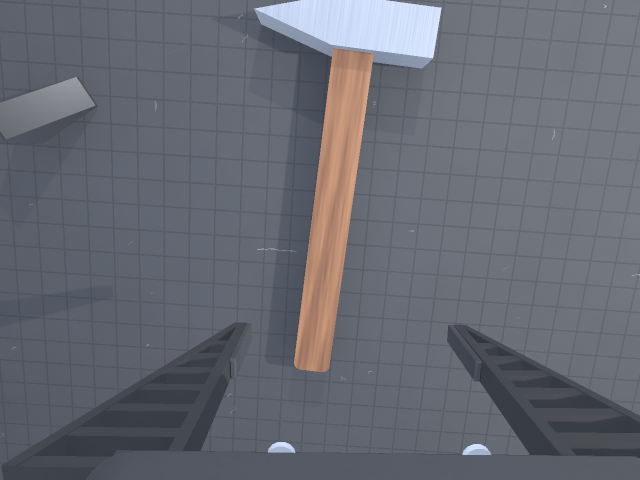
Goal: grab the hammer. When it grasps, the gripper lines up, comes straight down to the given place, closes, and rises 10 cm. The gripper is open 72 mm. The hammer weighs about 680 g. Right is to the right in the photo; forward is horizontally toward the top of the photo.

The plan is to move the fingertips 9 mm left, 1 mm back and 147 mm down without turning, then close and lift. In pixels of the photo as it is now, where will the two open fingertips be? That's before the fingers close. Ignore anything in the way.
[274, 250] and [374, 251]

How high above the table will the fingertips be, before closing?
15 mm

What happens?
It swings in the fingers, since they grip too far from its center of mass.
